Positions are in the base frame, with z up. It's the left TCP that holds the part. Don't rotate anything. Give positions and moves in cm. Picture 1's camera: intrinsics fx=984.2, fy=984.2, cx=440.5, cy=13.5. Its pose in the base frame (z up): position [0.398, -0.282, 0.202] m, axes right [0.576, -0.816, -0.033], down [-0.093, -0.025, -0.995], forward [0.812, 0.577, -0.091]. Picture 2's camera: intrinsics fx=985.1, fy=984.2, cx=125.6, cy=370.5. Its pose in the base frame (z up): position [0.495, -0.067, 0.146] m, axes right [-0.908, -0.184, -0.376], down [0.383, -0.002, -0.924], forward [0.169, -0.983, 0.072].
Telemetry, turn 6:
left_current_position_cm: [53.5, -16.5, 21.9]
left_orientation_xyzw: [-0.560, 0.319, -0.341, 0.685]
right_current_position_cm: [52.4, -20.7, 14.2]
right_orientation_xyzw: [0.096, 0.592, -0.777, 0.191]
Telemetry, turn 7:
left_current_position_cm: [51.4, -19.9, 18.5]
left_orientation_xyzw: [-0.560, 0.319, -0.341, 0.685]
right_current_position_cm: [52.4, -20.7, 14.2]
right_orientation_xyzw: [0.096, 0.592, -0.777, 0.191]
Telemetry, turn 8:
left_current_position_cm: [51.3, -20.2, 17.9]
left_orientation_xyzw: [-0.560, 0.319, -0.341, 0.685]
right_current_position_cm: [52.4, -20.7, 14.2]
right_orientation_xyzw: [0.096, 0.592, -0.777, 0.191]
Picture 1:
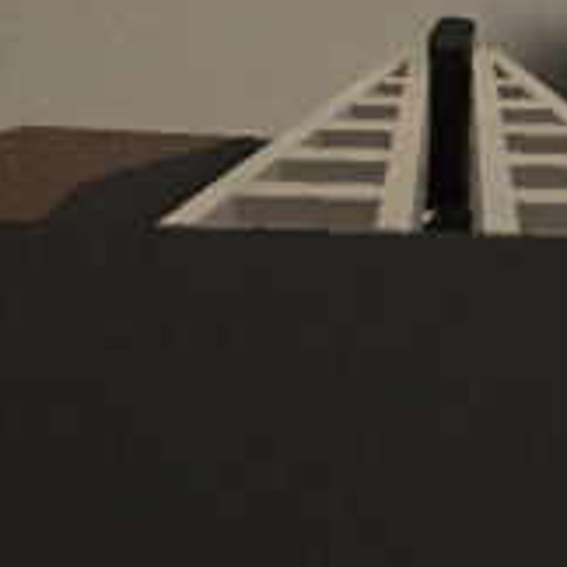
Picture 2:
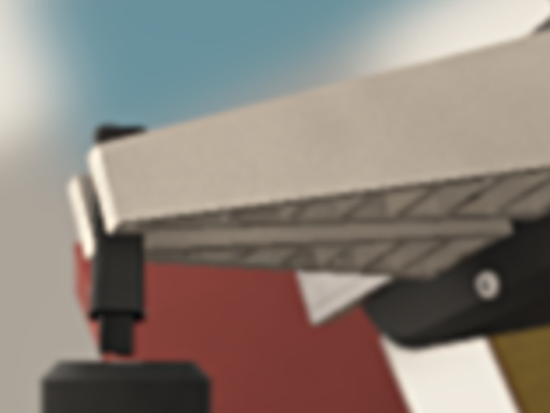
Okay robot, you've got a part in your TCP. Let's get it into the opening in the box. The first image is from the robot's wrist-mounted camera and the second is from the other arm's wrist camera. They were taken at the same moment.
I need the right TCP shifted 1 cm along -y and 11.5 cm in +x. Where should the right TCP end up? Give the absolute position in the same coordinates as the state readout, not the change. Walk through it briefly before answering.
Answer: Now at [52.4, -20.7, 14.2]
Move by [11.5, -1.0, 0.0]
x: 52.4 + 11.5 = 63.9
y: -20.7 - 1.0 = -21.7
z: 14.2 + 0.0 = 14.2
Answer: [63.9, -21.7, 14.2]
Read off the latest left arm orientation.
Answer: [-0.560, 0.319, -0.341, 0.685]
